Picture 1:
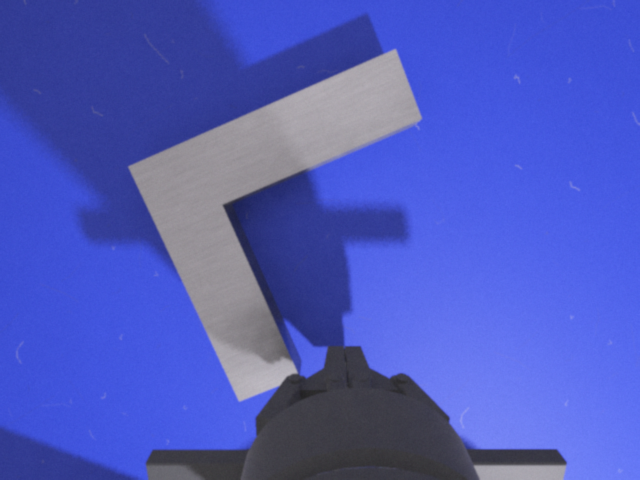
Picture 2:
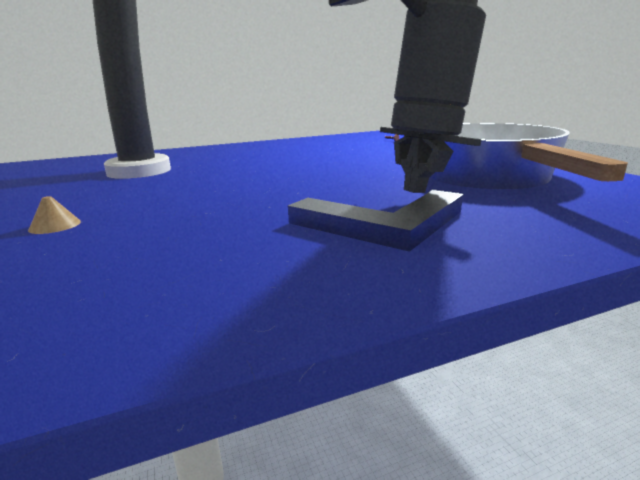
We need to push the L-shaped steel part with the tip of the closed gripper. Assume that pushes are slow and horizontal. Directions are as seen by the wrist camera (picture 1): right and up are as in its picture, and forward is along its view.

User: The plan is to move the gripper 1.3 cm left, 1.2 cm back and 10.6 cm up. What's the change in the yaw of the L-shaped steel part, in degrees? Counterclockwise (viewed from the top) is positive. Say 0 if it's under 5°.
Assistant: 17

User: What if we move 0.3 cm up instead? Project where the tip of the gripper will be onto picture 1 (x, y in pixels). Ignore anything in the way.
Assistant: (344, 353)
